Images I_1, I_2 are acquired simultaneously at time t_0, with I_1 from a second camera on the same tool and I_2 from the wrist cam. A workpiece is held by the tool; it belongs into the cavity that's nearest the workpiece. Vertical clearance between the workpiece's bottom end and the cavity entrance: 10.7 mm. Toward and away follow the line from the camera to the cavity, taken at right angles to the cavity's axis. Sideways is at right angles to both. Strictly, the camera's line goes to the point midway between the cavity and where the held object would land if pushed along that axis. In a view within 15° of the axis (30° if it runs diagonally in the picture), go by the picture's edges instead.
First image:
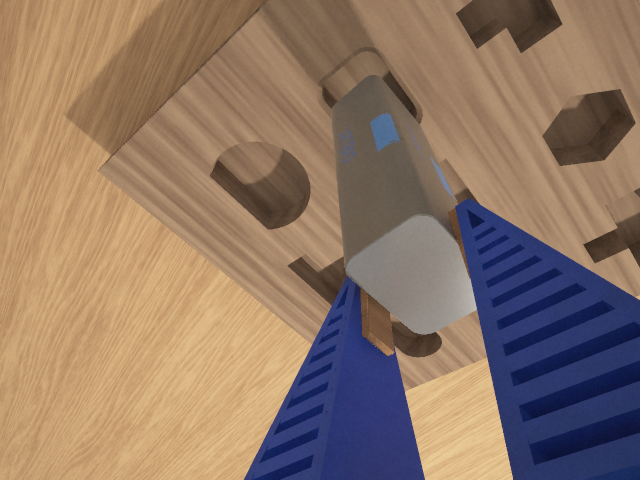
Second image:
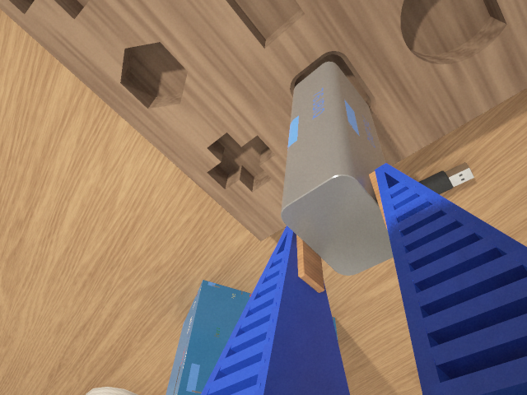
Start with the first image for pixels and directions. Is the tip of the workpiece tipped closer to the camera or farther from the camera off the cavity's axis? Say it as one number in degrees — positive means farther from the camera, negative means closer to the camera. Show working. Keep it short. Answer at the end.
If it were straight, the workpiece would be seen about 23° from end-on
It's seen about 24° from end-on
Its back end leans 24 - 23 = 1° farther from the camera, so its tip points closer to the camera
Answer: -1
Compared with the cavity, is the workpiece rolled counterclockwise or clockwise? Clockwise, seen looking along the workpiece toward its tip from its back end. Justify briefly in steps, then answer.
Across its tip, its midline runs from [353, 141] to [401, 102]
Matched to the cavity, that would run from [352, 141] to [402, 103]
So it's rolled about 2° counterclockwise
Answer: Counterclockwise
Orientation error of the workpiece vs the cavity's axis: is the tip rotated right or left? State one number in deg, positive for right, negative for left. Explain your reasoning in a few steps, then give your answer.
Tip at [376, 122]
50 mm back along its center line: [397, 194]
If it were straight, that would be at [387, 193]
The difference has a component of 10.7 px right
At about 3.64 px/mm, that's 10.7 / 3.64 = 2.9 mm
Its back end leans asin(2.9 / 50) = 3° that way, so its tip points left
Answer: -3
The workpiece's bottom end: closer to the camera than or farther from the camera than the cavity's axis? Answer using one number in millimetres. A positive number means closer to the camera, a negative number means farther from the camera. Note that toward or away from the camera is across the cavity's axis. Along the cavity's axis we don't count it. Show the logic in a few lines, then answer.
The first image: tip at [376, 122], cavity at [369, 105]
The second image: tip at [331, 101], cavity at [333, 97]
Let g be the gap along the axis, d the offset away from the first image's camera, and s the offset to the right in the first image
s ≈ 1.7 mm
In the first image it looks 6.5 mm out along the axis: 0.36 g + 0.93 d - 0.01 s = 6.5
In the second image it looks 1.3 mm out along the axis: 0.4 g - 0.91 d - 0.15 s = 1.3
Solving: g = 10.5 mm, d = 2.9 mm
Answer: -2.9
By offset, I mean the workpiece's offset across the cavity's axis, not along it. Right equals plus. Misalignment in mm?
1.7 mm
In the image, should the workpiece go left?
Yes
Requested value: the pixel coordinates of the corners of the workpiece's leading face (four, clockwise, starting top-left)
[325, 112], [374, 69], [426, 132], [378, 169]
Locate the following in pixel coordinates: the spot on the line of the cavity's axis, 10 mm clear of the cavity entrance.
[371, 115]
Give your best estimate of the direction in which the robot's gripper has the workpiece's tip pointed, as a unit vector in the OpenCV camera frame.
[-0.01, -0.61, 0.80]
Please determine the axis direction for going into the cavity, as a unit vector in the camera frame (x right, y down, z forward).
[0.05, -0.60, 0.79]
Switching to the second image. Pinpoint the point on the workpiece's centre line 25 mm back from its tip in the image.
[334, 126]
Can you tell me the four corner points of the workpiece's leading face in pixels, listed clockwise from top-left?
[289, 90], [331, 56], [373, 111], [331, 139]
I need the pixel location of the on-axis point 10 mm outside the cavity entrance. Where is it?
[335, 106]
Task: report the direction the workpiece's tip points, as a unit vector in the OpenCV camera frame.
[0.11, -0.60, 0.79]
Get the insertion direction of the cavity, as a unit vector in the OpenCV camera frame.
[0.05, -0.60, 0.79]
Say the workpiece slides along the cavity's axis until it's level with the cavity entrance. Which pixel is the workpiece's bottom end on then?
[329, 92]
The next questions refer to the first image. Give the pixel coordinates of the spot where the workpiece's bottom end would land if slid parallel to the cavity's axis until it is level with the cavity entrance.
[375, 111]
